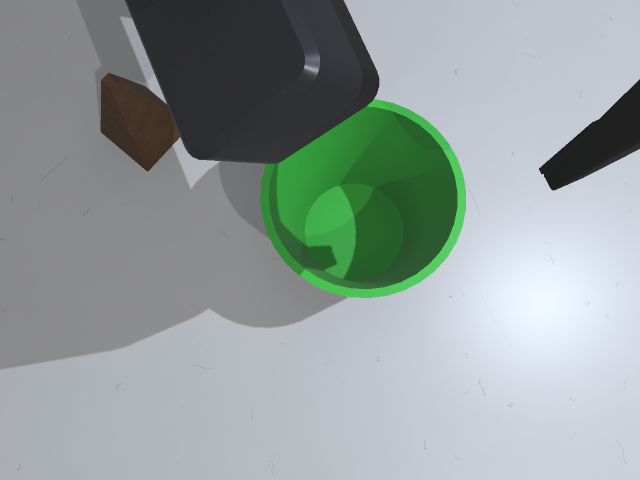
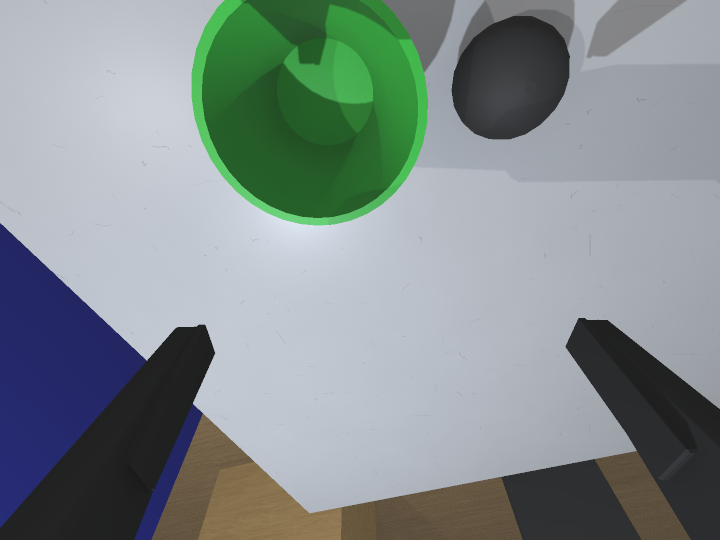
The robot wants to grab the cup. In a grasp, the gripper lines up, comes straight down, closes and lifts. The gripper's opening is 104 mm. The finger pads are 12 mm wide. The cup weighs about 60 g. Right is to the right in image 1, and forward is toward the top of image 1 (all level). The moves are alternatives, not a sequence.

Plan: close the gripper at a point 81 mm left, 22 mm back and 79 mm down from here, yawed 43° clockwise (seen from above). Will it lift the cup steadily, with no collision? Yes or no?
No

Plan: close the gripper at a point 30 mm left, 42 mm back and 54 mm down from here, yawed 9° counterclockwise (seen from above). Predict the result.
The fingers miss it, and close on air.

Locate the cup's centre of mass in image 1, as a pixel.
[357, 217]

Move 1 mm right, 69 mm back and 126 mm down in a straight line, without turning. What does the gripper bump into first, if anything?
The cup

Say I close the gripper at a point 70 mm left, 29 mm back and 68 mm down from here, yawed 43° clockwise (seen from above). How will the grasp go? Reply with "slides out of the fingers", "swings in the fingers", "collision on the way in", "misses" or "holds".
slides out of the fingers

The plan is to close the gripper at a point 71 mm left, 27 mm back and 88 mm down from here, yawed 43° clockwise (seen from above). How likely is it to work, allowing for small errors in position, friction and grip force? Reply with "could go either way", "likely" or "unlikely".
unlikely
